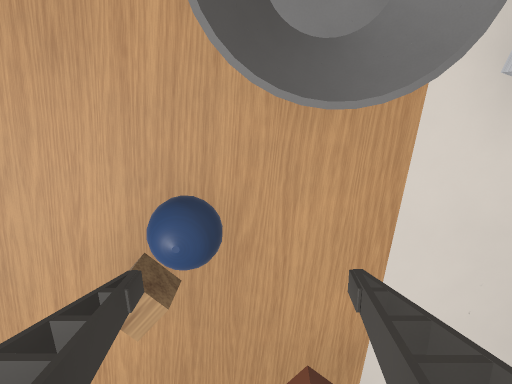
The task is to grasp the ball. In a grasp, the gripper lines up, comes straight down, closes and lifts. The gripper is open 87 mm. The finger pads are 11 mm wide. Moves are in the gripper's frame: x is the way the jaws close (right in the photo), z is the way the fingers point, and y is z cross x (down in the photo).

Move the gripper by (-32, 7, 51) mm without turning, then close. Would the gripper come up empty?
No.
